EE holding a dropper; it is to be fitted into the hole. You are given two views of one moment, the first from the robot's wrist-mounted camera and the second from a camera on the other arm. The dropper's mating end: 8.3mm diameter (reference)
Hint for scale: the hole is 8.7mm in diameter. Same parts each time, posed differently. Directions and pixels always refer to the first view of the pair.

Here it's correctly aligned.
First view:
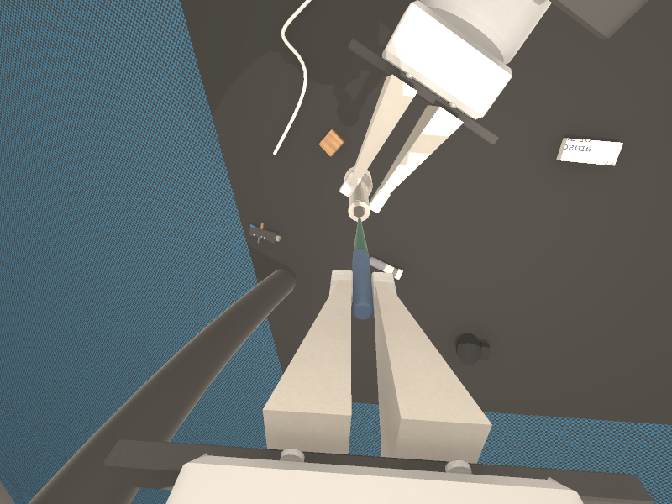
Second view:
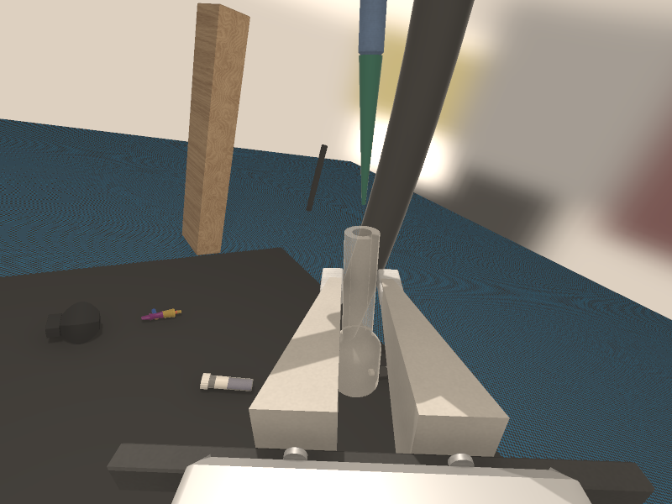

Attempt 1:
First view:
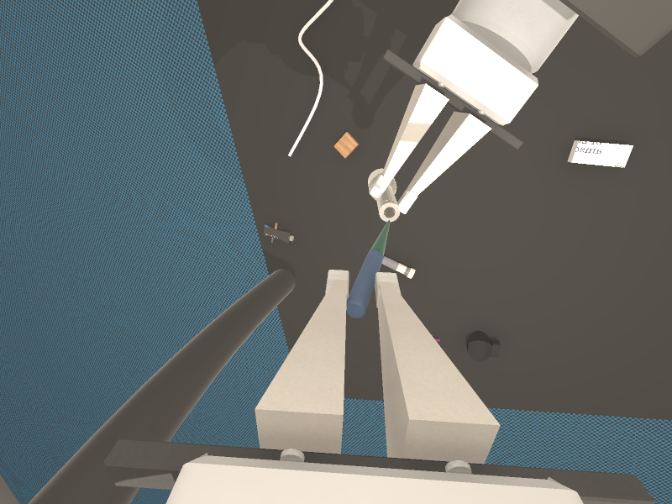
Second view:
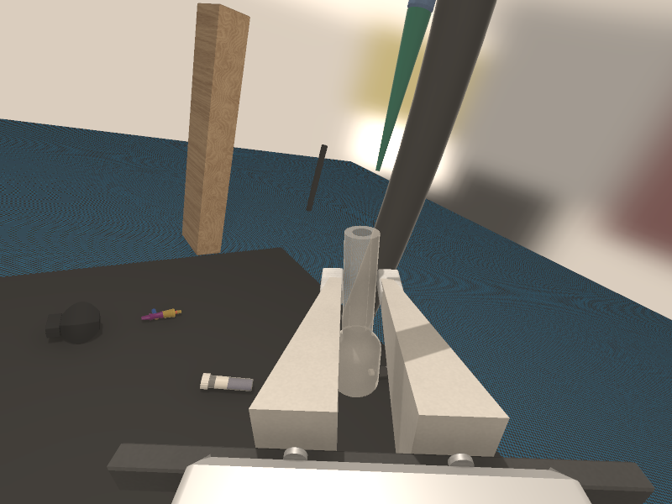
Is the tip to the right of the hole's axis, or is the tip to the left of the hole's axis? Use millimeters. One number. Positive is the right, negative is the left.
-1.8
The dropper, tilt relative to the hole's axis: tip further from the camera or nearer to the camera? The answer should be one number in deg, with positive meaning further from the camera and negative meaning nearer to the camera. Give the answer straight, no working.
5
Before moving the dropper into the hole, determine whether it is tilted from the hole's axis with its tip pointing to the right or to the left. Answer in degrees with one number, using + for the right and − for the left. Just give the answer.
12
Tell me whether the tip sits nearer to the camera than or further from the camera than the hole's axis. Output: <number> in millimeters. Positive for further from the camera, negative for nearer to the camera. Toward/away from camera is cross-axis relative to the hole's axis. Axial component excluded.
-4.7
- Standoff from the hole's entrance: 27.0 mm
